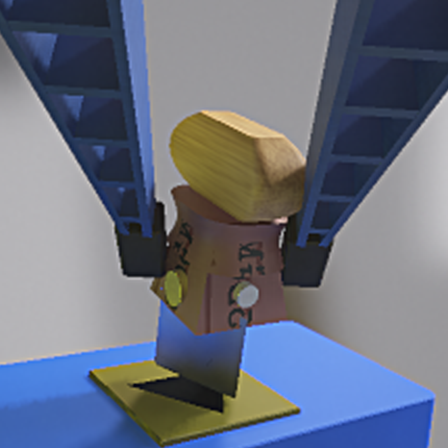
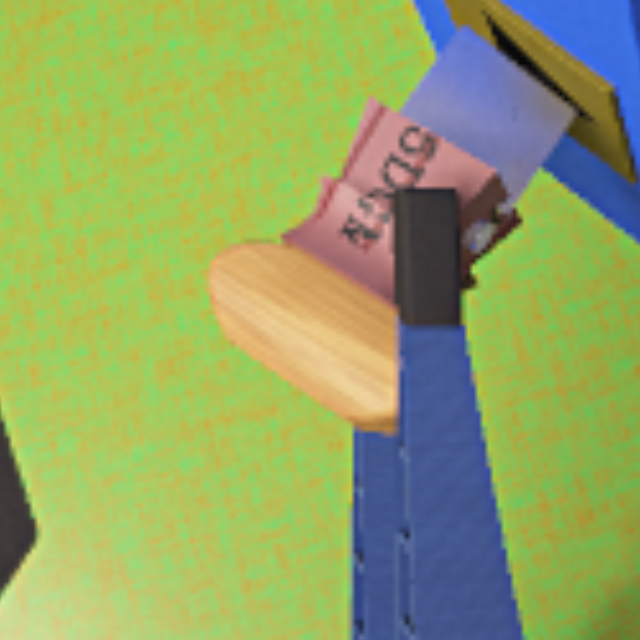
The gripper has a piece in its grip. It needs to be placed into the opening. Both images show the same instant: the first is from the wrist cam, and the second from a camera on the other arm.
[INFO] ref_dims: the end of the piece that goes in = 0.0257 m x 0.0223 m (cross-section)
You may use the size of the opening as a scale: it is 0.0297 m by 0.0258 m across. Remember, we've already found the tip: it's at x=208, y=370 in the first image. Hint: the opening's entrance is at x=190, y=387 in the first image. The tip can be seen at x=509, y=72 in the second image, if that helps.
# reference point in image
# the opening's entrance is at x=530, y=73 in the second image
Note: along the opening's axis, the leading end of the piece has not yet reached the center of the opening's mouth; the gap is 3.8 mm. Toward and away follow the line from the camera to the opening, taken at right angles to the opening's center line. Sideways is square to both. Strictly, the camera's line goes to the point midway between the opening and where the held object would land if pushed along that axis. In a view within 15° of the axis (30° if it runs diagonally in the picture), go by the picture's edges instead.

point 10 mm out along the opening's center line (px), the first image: x=192, y=352
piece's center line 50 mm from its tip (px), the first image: x=231, y=196
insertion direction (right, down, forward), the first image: [-0.07, 0.98, 0.19]
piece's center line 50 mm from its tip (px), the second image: x=352, y=298
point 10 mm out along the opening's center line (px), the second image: x=493, y=111
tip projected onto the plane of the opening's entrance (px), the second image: x=523, y=58
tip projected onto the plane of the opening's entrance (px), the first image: x=207, y=383

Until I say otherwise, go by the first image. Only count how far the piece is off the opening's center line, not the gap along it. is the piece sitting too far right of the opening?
yes

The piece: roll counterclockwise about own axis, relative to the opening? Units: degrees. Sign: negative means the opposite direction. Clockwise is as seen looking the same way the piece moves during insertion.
-2

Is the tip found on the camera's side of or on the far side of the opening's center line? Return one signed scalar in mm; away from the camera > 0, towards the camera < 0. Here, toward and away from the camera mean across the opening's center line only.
3.2

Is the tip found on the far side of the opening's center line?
yes

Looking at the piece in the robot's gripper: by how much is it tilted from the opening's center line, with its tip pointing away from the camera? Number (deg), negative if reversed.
9
